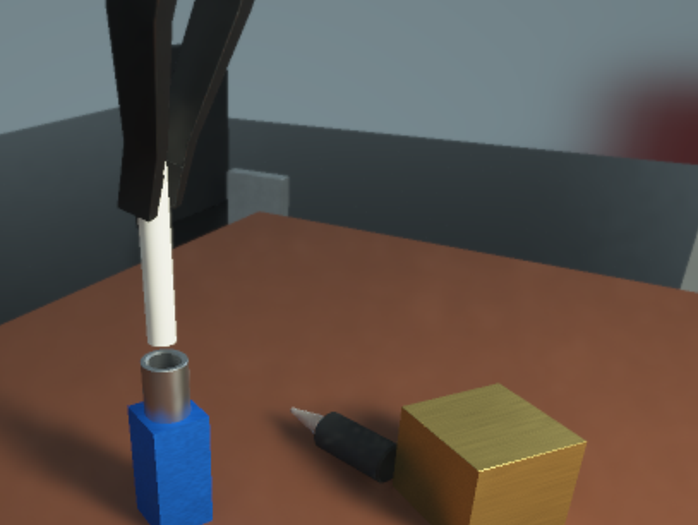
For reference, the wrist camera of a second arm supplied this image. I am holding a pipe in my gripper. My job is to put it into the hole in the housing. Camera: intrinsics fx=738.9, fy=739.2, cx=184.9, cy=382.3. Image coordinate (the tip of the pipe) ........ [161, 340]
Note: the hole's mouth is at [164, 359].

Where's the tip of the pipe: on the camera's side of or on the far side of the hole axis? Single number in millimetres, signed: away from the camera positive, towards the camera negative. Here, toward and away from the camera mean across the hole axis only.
-0.6

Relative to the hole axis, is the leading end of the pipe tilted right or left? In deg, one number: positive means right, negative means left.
0

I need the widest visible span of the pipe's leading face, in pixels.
29

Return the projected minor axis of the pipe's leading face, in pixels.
13

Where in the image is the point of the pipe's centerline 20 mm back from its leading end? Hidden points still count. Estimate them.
[158, 288]

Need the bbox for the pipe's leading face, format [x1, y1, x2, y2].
[147, 333, 176, 346]

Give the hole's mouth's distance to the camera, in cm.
27.1 cm

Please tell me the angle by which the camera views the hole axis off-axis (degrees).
62

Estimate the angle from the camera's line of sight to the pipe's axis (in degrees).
64

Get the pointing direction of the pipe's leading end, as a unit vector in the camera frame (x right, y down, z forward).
[0.04, 0.87, 0.49]

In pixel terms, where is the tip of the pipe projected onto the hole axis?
[162, 339]

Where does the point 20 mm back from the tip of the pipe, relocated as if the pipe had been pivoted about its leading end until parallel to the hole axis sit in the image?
[158, 288]

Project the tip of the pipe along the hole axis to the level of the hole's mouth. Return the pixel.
[163, 360]
